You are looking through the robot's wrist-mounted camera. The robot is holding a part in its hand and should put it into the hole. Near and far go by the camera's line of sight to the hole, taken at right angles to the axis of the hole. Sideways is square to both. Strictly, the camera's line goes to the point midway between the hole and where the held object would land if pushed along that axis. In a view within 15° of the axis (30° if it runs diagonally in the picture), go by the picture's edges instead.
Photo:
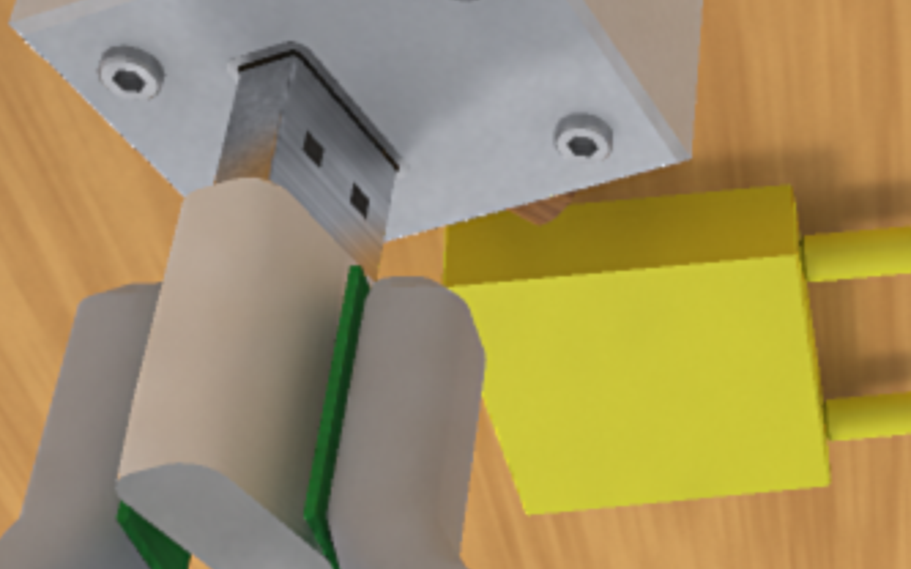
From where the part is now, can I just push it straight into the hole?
Yes. It's lined up and straight, so guide it straight in.

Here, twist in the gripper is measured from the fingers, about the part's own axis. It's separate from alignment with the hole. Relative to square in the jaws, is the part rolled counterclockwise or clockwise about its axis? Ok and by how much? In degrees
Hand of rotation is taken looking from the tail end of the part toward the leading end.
counterclockwise, 19°

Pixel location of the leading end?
[321, 121]

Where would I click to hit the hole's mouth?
[321, 119]

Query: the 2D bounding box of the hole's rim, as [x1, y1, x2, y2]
[233, 47, 403, 186]

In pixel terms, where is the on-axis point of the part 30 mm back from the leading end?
[245, 483]

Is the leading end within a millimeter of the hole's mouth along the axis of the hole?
yes

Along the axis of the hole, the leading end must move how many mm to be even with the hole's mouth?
0.1 mm

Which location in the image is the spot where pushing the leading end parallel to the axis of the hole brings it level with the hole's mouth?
[321, 120]
